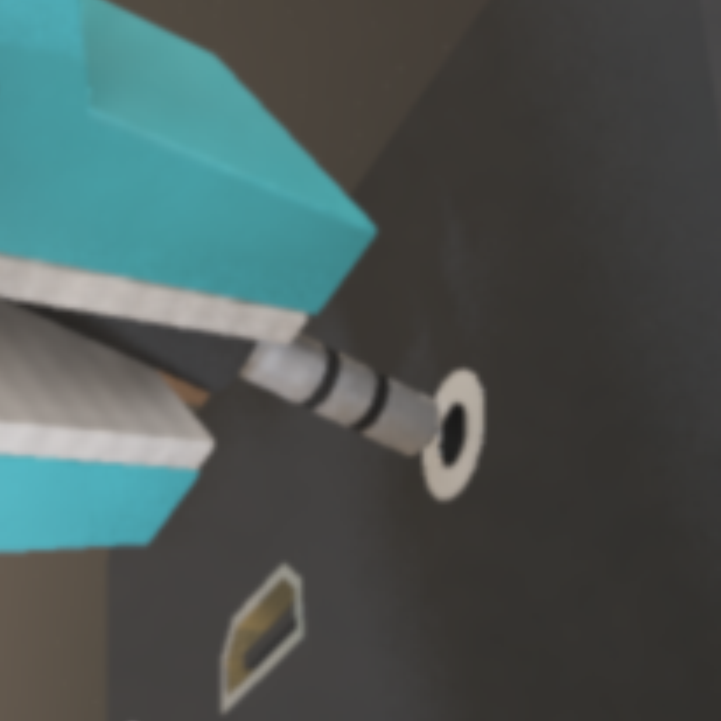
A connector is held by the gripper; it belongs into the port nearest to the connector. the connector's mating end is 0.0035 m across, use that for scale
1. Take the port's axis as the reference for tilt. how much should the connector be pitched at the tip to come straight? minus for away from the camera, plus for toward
+9°

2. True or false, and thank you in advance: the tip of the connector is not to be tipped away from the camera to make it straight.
True

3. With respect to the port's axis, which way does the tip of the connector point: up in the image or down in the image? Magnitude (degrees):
down, 14°

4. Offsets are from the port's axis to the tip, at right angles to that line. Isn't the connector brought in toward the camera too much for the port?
Yes

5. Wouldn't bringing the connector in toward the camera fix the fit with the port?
No

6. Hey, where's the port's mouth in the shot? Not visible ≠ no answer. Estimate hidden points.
(453, 435)

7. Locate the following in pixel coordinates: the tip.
(426, 430)

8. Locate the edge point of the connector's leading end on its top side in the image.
(433, 410)

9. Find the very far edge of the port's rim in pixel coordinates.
(439, 432)

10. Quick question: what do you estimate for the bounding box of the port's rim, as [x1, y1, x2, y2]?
[438, 401, 468, 468]

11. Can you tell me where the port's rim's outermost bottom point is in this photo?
(447, 468)

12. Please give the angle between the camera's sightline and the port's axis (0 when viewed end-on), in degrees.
65°

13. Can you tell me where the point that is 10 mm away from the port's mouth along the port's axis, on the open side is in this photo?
(302, 410)

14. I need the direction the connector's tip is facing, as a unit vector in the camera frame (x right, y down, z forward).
[0.81, 0.33, 0.48]

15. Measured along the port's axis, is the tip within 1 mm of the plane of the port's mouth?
no

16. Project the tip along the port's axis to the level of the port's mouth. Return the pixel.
(489, 440)
